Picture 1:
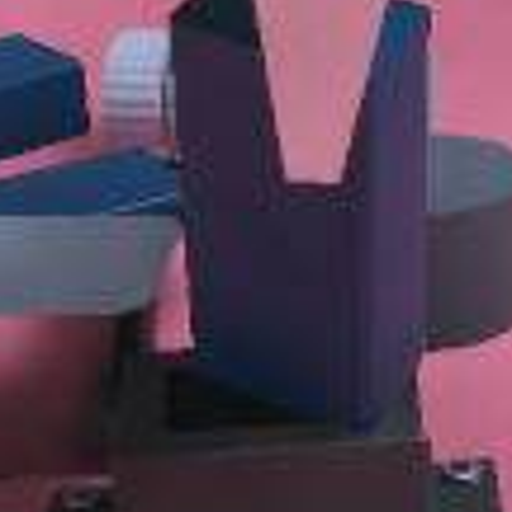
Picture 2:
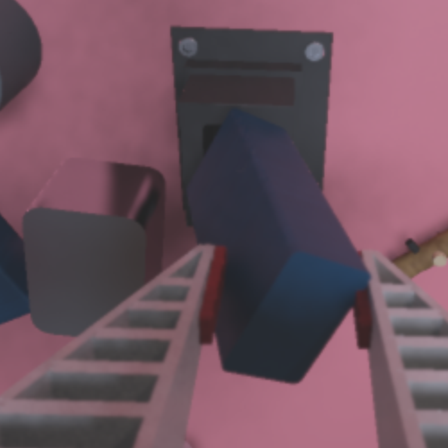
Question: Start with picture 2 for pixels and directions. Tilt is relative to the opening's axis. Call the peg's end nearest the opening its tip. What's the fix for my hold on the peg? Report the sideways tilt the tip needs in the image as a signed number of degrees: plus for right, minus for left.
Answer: 16°

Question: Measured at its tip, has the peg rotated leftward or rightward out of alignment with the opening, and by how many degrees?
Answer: Leftward, 16°

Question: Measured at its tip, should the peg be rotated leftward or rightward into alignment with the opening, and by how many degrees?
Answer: Rightward, 16°

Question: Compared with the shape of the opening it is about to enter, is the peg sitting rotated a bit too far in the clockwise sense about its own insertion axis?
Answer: Yes

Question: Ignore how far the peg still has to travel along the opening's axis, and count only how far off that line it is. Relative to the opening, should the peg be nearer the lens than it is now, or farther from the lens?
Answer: Farther

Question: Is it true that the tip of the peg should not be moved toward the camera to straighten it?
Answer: No

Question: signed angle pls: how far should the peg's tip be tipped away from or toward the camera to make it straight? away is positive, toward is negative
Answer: -5°

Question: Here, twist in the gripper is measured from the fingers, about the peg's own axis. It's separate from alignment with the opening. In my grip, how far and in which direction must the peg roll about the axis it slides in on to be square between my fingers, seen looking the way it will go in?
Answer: 29° counterclockwise

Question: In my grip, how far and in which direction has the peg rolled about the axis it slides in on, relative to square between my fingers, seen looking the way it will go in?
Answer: 29° clockwise

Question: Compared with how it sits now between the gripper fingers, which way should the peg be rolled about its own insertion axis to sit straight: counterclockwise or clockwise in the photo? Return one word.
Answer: counterclockwise
